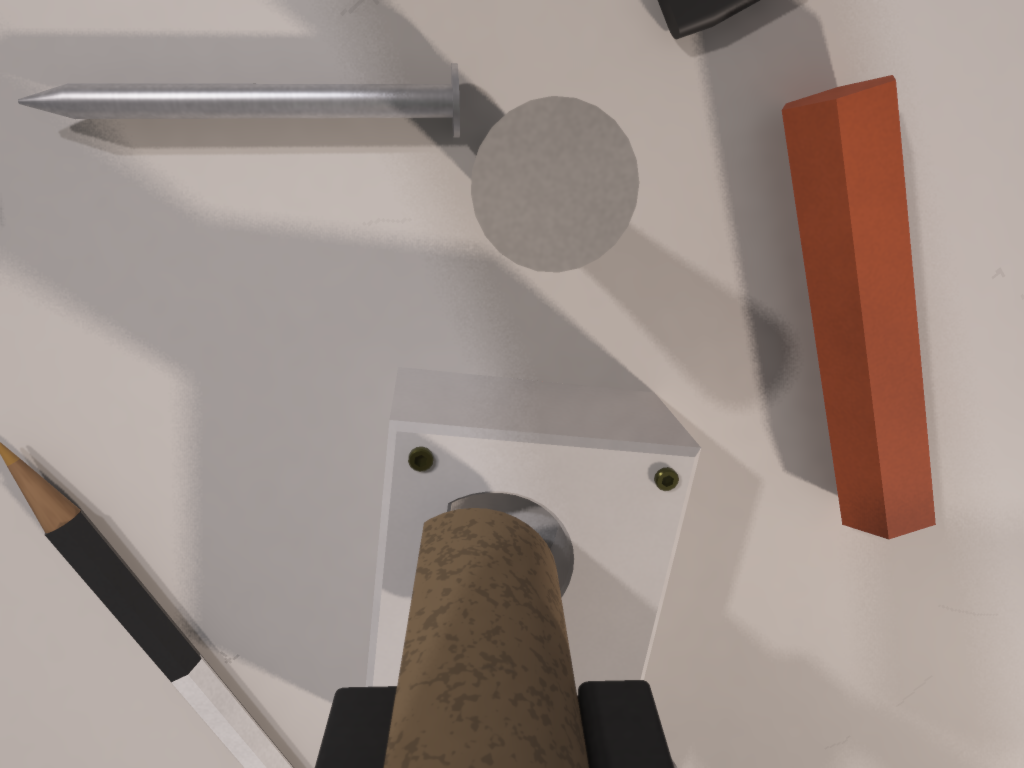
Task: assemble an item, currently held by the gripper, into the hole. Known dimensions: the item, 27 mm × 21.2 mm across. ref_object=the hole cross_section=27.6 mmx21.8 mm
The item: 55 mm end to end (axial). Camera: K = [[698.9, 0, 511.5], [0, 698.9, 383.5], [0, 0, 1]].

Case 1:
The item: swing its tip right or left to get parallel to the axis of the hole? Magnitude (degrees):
4 degrees left
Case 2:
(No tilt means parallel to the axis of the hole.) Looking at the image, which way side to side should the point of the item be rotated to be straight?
Left
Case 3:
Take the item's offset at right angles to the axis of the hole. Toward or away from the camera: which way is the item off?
Toward the camera
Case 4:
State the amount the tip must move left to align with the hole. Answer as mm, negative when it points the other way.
-3
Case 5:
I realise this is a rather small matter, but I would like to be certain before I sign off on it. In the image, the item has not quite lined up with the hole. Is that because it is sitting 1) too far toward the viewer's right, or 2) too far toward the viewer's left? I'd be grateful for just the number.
2
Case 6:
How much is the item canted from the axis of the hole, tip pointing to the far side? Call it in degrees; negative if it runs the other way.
1
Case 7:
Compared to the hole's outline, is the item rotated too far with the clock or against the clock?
against
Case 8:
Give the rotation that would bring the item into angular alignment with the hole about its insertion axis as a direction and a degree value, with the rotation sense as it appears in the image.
clockwise 8 deg
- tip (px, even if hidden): (474, 577)
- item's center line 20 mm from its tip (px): (472, 663)
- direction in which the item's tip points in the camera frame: [-0.03, -0.33, 0.94]
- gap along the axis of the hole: 5 mm
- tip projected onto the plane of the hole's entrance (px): (473, 560)
